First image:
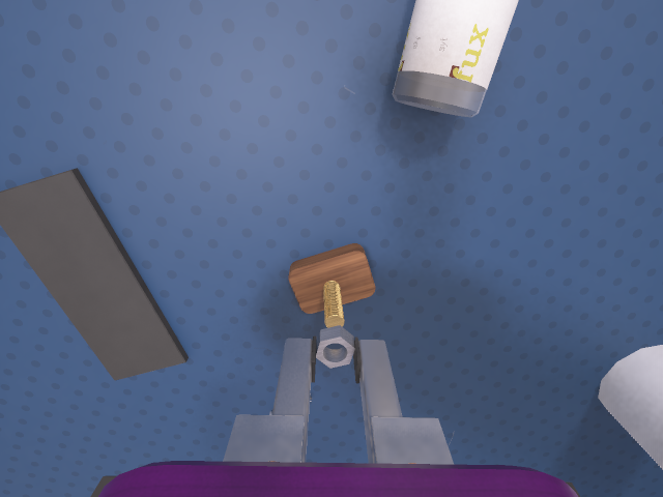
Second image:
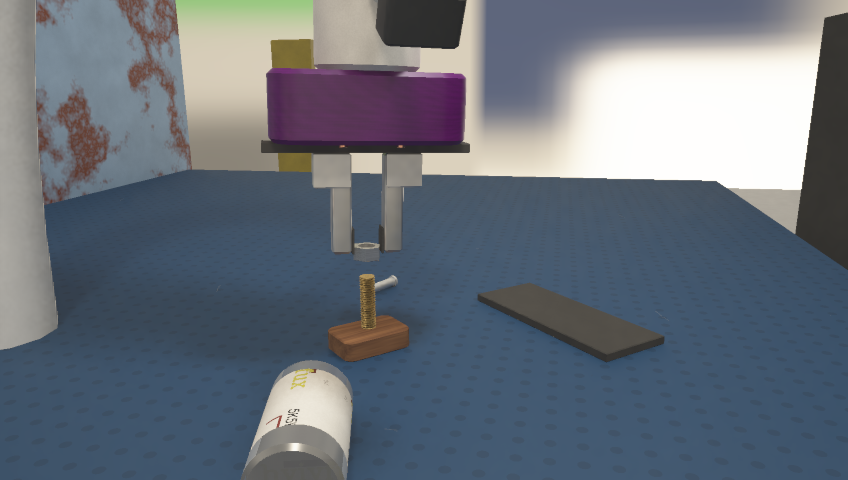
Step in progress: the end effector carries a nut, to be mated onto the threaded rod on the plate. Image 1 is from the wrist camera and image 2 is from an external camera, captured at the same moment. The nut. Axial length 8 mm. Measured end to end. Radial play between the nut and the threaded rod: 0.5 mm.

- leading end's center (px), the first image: [334, 340]
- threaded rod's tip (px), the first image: [334, 323]
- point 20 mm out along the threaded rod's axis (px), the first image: [337, 350]
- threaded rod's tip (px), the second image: [367, 275]
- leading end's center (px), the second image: [366, 258]
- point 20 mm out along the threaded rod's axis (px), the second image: [366, 245]
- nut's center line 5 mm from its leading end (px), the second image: [366, 250]
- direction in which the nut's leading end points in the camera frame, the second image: [-0.02, 0.97, 0.23]
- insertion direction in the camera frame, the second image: [0.01, 0.97, 0.24]
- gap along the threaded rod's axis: 11.1 mm
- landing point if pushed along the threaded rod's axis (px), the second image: [367, 275]
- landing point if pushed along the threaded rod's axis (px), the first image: [333, 325]

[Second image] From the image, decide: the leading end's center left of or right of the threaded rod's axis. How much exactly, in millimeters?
right, 0.2 mm

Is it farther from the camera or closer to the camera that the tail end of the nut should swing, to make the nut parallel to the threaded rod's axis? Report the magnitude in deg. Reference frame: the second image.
closer, 0.7 deg

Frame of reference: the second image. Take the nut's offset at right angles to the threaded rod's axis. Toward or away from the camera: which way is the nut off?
Away from the camera

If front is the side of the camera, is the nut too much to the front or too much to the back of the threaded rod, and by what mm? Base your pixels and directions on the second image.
Too much to the back, 1.8 mm.
